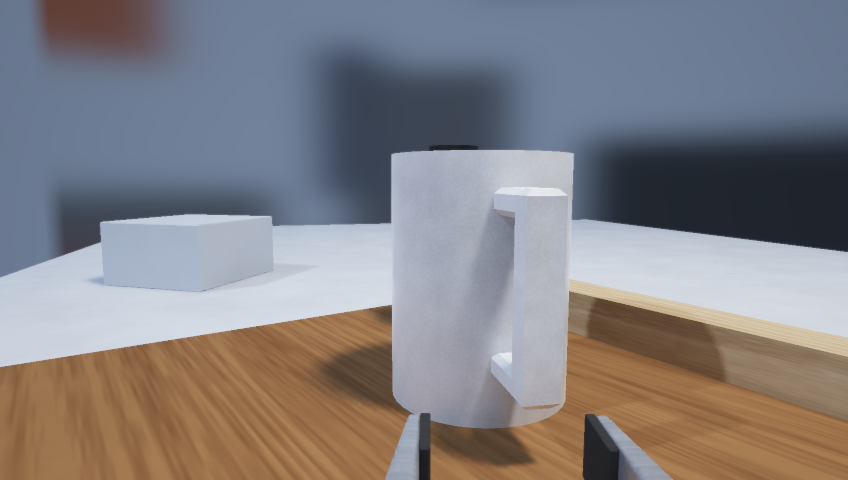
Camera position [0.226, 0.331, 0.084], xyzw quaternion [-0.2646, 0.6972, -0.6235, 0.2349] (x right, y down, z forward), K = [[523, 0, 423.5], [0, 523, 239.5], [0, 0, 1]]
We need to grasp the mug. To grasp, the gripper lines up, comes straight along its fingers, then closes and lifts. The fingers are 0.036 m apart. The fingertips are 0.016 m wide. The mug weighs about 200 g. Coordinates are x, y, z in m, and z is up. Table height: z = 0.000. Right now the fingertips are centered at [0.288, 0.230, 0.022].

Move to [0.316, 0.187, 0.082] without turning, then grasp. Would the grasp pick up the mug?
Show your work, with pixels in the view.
Open fingertips: [451, 189] and [564, 189]
Their height above the table: 0.082 m
Way in: clear.
The fingers overlap it by 0.024 m from their tips.
Width at the pads: 0.013 m
Once gripped, the pads press on it head-on.
Weight: about 200 g
Center of mass: [483, 292]
The pads can hold that.
Answer: Yes

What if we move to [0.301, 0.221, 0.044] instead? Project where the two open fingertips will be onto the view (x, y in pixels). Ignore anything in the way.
[416, 337] and [555, 337]

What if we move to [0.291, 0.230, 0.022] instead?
[422, 440] and [573, 441]

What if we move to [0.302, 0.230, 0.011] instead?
[389, 468] and [530, 469]

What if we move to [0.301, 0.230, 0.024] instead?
[393, 422] and [536, 423]
